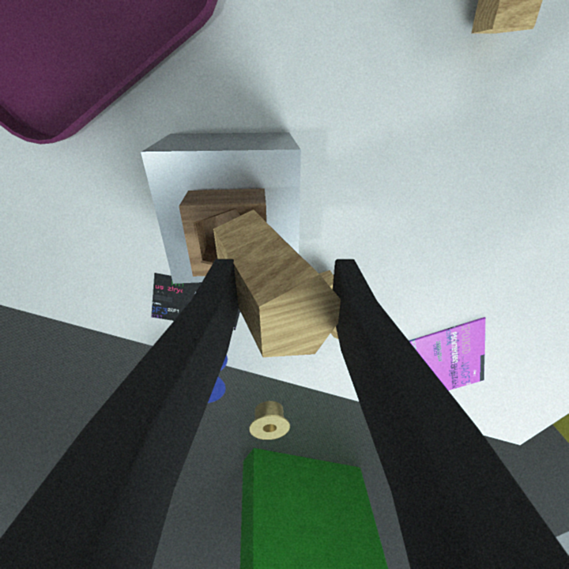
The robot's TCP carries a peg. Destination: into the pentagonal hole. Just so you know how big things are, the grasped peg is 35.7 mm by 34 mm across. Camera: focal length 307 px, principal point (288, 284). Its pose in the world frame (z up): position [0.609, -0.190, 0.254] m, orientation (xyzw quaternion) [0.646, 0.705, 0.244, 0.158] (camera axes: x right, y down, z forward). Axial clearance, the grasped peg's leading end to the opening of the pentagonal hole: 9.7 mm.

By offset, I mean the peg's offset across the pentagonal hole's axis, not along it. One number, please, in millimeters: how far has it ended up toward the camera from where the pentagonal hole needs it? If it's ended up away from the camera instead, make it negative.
+4.9 mm
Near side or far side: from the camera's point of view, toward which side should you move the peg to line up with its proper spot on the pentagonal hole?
Far side
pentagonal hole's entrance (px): (227, 242)
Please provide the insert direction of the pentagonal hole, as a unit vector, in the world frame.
[0.00, 0.00, -1.00]
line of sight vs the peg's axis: 28°
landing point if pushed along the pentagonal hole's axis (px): (245, 236)
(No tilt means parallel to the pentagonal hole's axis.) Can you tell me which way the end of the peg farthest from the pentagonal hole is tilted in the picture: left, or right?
Right
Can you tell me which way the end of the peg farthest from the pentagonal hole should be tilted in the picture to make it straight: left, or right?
Left
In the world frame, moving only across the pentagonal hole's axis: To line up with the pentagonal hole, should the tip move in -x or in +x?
+x
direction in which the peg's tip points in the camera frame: [-0.39, -0.49, 0.78]
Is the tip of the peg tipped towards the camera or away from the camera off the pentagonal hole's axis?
away
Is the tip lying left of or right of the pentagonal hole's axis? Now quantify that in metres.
right, 0.0095 m
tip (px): (245, 244)
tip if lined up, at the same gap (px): (226, 250)
